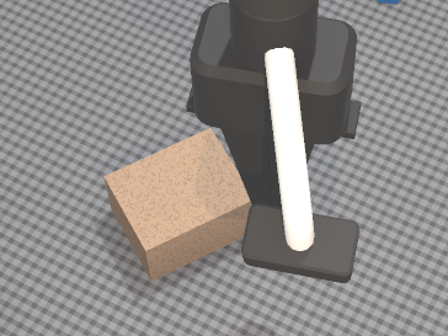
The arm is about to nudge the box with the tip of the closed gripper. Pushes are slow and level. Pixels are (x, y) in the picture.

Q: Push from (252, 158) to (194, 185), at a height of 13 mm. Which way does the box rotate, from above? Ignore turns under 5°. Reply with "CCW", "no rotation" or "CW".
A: CCW
